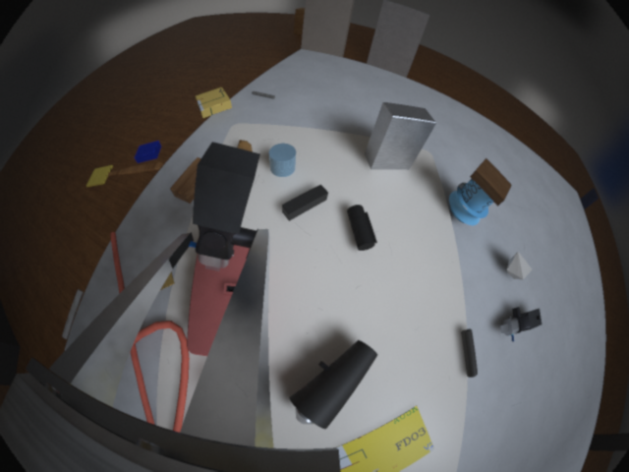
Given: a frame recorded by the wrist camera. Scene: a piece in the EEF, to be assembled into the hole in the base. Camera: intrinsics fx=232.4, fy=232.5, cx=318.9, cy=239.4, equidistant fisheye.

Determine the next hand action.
Tilt the piece's back end 18° left and 17° down in the image, pivoting on its tip. Shift the piece 8 mm right and 6 mm down in the image. Then push it straight in.

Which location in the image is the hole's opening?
(233, 289)

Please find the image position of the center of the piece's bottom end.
(212, 268)

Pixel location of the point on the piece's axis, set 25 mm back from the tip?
(216, 240)

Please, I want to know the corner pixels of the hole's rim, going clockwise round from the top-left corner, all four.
(226, 285), (240, 286), (240, 292), (226, 291)

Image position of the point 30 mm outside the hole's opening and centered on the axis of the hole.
(220, 275)

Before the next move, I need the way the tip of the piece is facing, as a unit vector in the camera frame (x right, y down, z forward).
[-0.41, 0.63, 0.66]

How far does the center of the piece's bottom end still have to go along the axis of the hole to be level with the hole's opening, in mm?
24 mm

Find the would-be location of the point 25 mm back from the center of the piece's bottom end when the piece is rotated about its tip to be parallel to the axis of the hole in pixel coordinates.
(197, 251)

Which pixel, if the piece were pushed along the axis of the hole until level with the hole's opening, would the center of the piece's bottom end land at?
(223, 279)
